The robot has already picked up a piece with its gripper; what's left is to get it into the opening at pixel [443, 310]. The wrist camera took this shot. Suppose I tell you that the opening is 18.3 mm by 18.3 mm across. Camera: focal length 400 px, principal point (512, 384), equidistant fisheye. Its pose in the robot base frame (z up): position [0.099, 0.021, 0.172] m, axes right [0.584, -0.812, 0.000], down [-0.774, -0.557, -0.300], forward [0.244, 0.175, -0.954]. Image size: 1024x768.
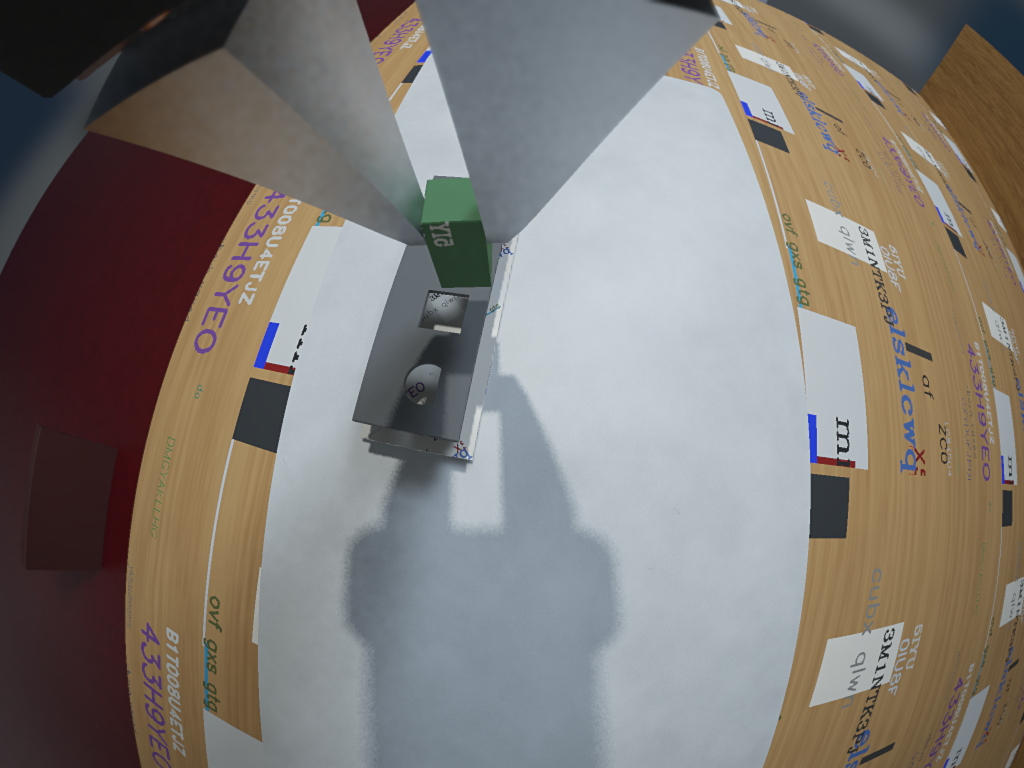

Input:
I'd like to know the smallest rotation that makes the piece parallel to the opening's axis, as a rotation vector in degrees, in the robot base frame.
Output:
[-1, 2, 0]
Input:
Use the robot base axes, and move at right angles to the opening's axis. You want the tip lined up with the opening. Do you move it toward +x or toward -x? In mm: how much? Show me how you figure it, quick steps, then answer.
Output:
Move to the right ≈ -13.1 mm, along [0.78, -0.63, 0.00]
Move further from the camera ≈ -0.7 mm, along [0.63, 0.78, 0.00]
x: -13.1 × 0.78 + -0.7 × 0.63 = -10.7 mm
=> -x, 10.7 mm
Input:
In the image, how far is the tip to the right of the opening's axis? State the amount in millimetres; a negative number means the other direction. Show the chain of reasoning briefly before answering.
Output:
Tip at (467, 266), opening at (443, 310)
Gap along the axis ≈ 26.1 mm
Pushed straight in, it lands at (473, 301)
Its miss has a component of 31.3 px to the right
Scale that way ≈ 2.39 px/mm
Offset = 31.3 / 2.39 = 13.1 mm
=> 13.1
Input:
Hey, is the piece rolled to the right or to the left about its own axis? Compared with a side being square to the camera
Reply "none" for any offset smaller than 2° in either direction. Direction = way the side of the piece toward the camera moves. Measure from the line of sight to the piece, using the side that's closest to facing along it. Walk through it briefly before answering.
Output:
Across its tip, its midline runs from (444, 267) to (490, 266)
Square to the camera, that would run from (444, 271) to (490, 262)
So it's rolled about 13° to the left
=> Left
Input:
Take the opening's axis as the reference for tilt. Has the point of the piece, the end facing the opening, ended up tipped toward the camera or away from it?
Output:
Away from it
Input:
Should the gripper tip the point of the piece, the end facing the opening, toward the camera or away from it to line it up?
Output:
Toward the camera
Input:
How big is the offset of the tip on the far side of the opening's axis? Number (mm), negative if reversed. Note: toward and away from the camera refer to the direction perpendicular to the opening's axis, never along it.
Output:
0.7
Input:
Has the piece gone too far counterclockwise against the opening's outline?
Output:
Yes
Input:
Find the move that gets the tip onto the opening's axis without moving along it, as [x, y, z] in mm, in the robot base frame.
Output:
[-10.6, 7.7, 0.0]
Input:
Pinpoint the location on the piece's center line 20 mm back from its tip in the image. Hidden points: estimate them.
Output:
(461, 234)
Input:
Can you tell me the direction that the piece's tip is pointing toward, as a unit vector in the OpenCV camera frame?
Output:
[0.01, 0.26, 0.97]
